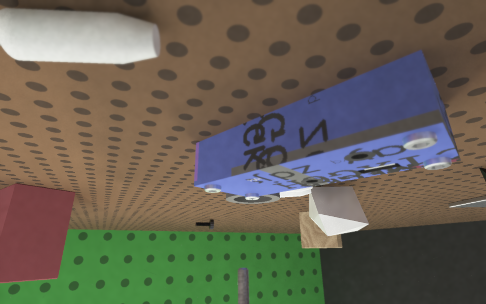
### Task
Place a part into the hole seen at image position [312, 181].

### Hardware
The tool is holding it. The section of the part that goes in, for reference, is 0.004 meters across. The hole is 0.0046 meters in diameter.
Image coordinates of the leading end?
[243, 268]
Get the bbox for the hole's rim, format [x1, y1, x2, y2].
[306, 179, 318, 182]
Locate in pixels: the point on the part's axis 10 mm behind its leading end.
[243, 298]
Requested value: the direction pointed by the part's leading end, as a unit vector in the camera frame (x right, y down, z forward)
[-0.02, -0.89, 0.45]
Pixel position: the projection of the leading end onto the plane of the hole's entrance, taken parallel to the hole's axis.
[242, 185]
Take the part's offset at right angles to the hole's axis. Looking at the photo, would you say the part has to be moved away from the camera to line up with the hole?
No
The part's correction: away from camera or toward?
Toward the camera.
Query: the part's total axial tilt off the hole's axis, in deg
7
